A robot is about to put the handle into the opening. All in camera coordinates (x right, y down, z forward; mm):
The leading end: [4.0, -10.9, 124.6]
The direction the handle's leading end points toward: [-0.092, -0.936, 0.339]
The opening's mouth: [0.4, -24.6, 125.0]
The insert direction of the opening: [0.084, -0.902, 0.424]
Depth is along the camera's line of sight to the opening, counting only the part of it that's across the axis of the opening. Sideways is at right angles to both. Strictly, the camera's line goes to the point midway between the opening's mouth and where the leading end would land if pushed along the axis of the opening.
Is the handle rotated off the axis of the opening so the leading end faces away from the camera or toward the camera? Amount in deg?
5 degrees toward

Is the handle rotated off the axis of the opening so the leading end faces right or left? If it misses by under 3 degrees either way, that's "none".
Left

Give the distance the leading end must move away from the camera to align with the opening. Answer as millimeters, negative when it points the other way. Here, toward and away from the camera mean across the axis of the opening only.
-5.3

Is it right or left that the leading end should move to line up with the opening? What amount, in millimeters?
4.8 mm left
